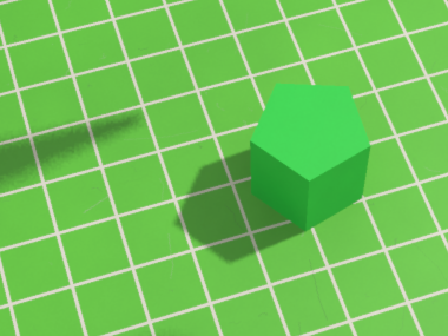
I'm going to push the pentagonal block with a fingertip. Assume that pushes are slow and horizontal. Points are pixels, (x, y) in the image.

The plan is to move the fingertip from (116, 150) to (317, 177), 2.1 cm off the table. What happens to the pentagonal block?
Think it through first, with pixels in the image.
In the image, it goes mostly right.
The center of mass is at (309, 154). Projected to the push's height, it's at (309, 146).
The push's line passes below the center of mass.
Pushing right, below the center of mass, turns it counterclockwise.
Answer: It slides, and turns counterclockwise by about 40° (seen from above).
